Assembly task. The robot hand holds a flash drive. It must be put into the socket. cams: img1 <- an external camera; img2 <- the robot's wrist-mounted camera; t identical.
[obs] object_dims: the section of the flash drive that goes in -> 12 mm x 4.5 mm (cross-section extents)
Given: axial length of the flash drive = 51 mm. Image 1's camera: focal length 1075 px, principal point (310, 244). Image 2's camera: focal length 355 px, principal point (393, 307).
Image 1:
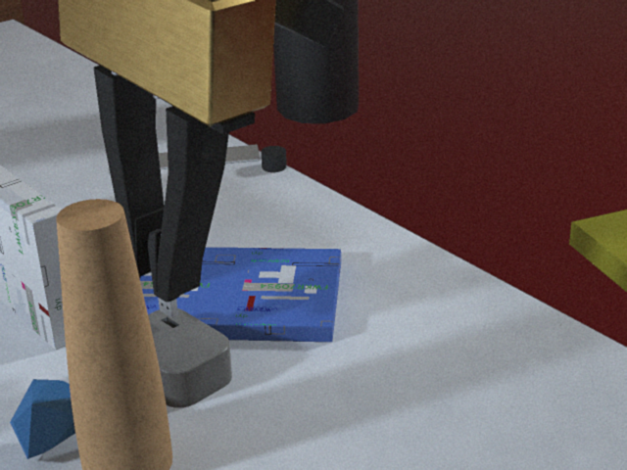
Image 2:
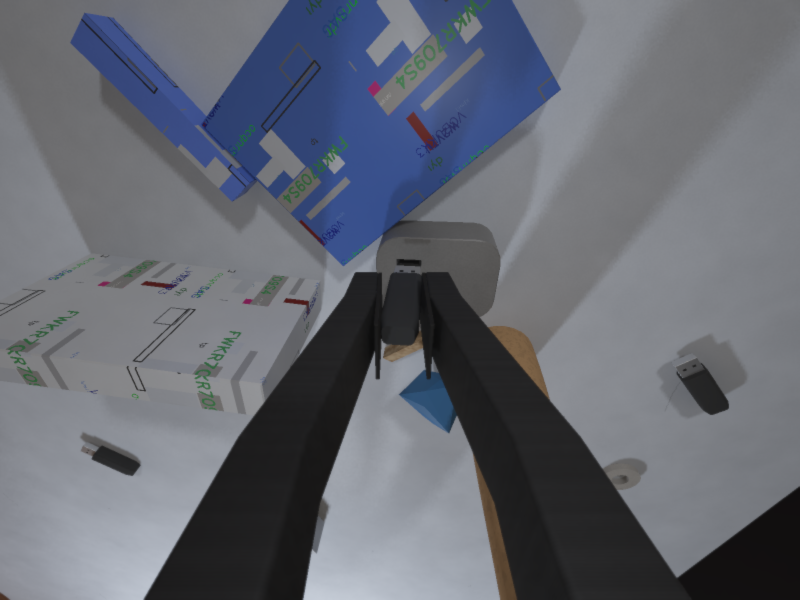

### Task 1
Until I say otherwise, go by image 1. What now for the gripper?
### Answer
It's lined up and straight, so slide it straight in.

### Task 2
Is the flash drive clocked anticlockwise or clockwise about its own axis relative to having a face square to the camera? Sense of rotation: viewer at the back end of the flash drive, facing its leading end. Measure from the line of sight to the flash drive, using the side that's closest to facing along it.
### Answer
anticlockwise
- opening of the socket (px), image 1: (170, 322)
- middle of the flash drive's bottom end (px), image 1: (169, 313)
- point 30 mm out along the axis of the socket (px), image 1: (164, 278)
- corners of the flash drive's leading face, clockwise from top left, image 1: (159, 310), (165, 307), (178, 315), (172, 318)
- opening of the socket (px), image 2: (408, 263)
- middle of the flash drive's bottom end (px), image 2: (407, 269)
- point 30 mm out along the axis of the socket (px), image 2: (404, 295)
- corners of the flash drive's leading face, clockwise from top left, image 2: (395, 265), (420, 266), (420, 274), (395, 273)
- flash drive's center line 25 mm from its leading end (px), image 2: (403, 297)
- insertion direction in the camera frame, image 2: [0.10, -0.55, 0.83]
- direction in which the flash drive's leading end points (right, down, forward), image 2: [0.10, -0.55, 0.83]
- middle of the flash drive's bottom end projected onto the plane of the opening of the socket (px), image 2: (408, 263)
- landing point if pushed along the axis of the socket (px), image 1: (170, 322)
